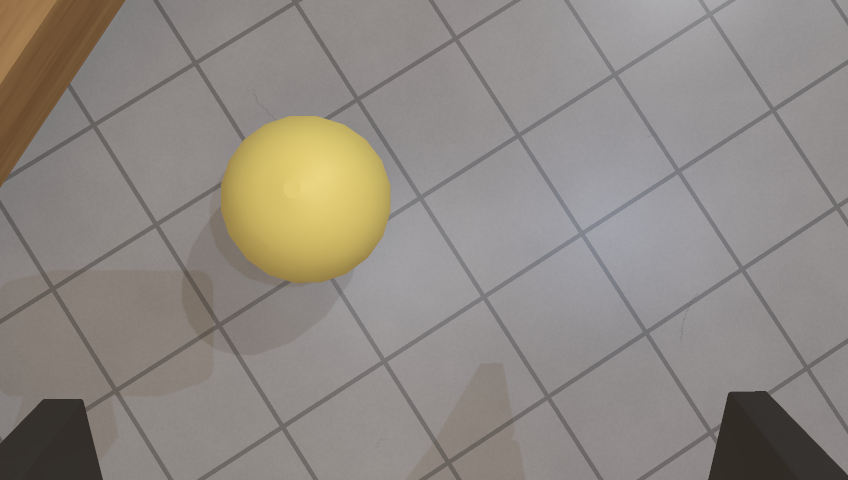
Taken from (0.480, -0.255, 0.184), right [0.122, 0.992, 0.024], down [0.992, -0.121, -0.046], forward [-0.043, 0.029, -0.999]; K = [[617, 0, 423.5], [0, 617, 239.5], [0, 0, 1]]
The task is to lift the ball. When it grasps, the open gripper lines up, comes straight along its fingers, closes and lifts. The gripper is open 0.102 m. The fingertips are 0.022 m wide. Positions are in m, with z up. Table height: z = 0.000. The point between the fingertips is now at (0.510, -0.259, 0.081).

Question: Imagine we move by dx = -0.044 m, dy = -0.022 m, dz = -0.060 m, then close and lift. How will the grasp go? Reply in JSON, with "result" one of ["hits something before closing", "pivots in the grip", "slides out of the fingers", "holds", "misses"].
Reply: {"result": "holds"}
